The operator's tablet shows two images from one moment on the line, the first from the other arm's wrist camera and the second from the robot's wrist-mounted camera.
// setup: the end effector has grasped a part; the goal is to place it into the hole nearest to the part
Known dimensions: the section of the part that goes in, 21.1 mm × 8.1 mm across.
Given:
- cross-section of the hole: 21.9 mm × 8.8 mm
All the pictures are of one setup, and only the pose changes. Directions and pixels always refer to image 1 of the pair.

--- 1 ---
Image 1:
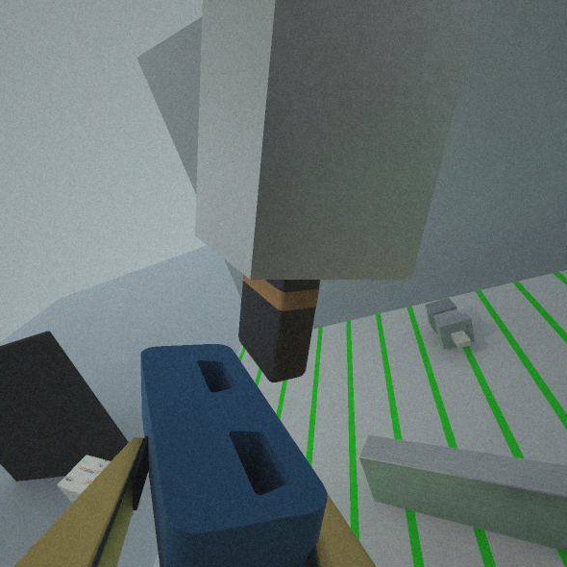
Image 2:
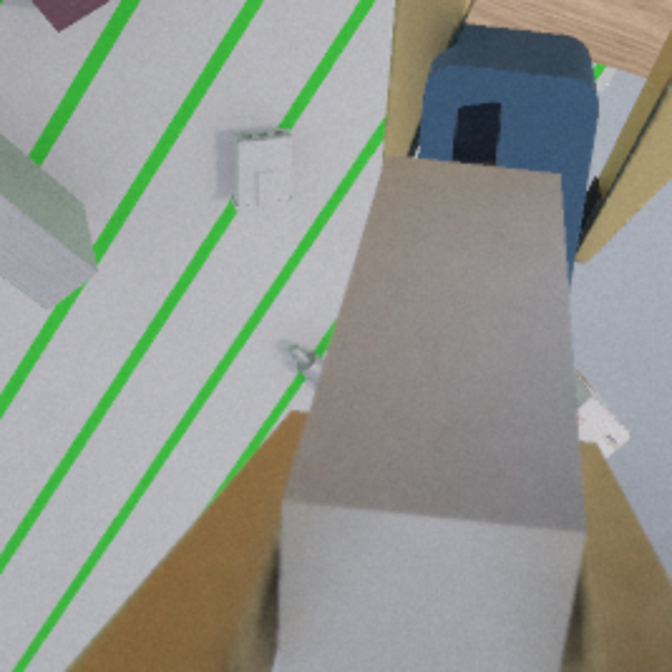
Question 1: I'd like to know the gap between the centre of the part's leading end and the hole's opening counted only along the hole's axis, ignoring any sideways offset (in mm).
25.3 mm

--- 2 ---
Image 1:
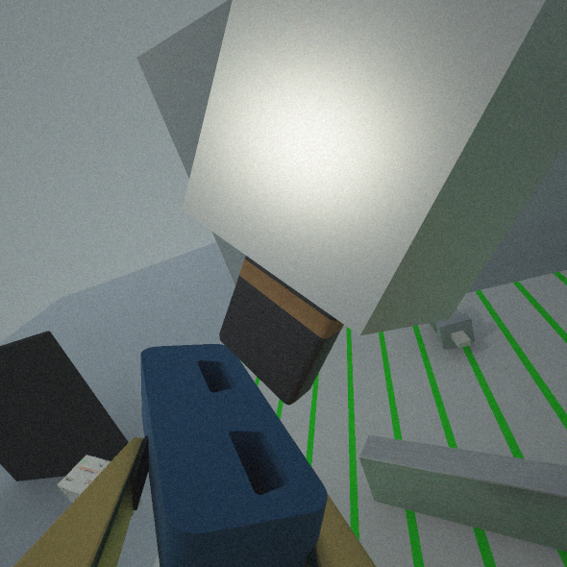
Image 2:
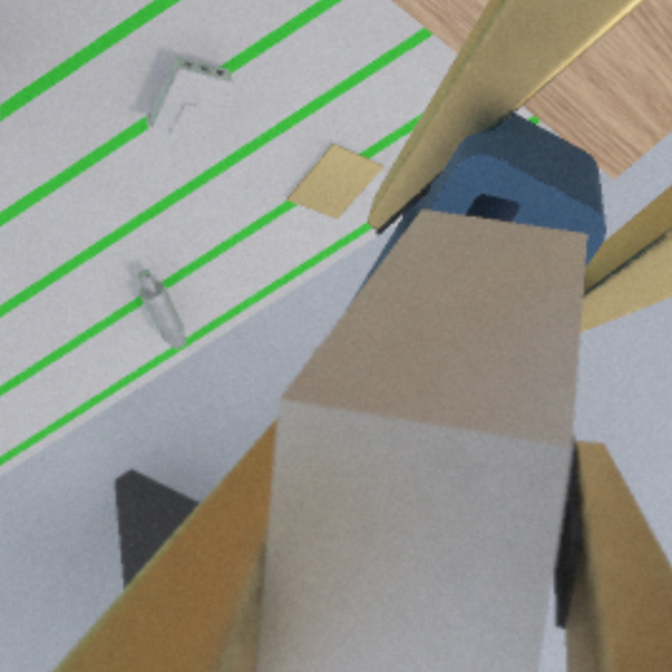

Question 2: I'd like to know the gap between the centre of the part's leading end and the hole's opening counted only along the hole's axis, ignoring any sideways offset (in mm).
26.6 mm

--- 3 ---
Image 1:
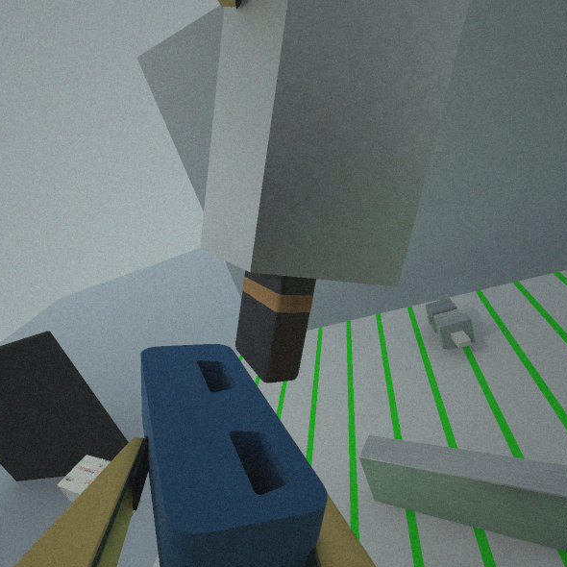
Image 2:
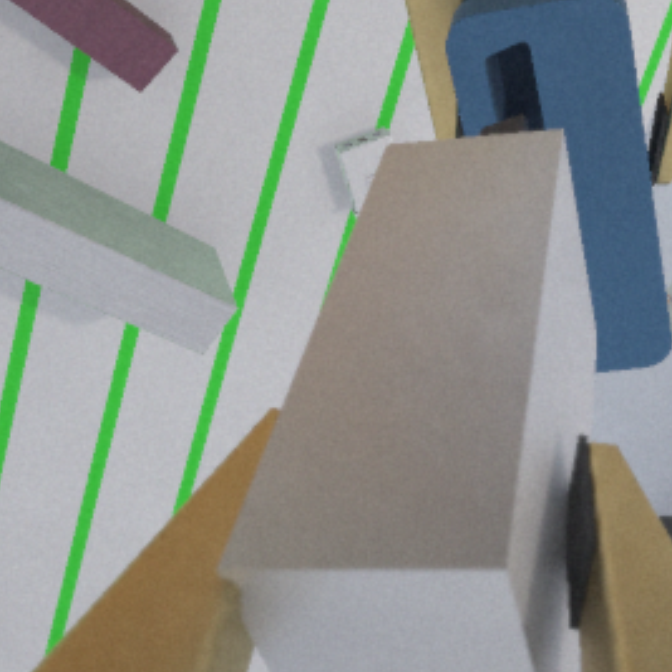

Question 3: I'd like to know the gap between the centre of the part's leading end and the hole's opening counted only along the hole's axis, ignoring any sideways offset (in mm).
22.6 mm

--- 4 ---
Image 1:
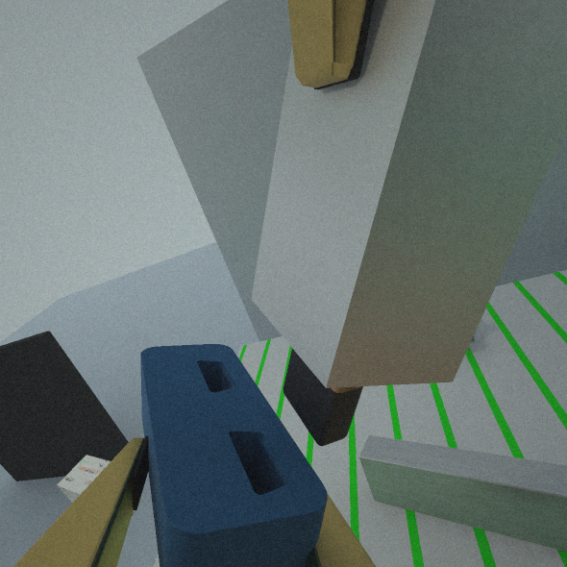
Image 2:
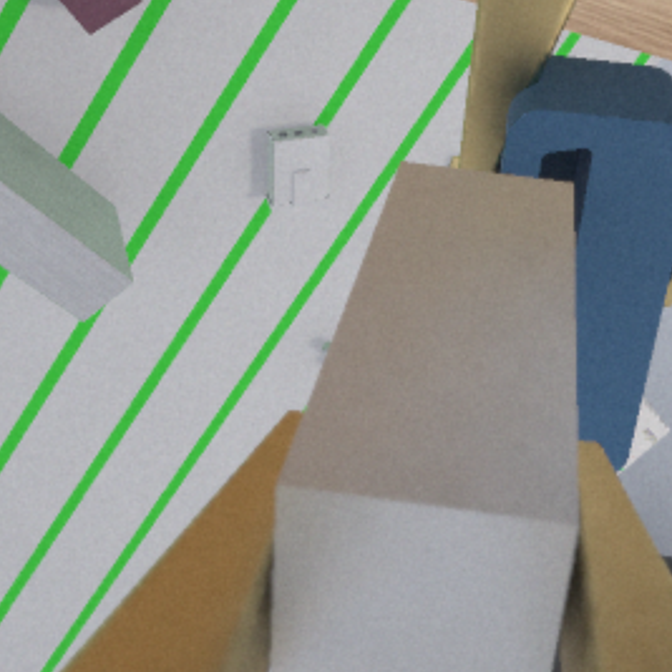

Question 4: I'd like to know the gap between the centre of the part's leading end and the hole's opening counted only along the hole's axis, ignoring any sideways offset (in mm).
9.1 mm

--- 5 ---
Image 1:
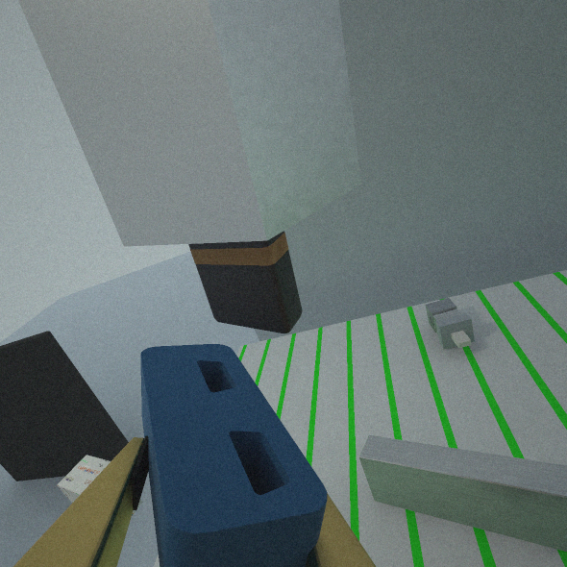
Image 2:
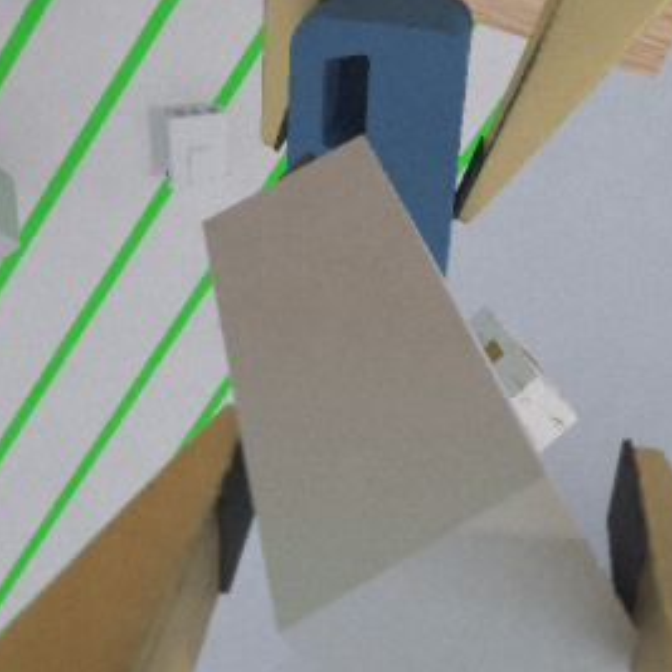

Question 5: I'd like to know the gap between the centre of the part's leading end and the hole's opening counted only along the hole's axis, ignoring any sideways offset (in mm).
32.0 mm
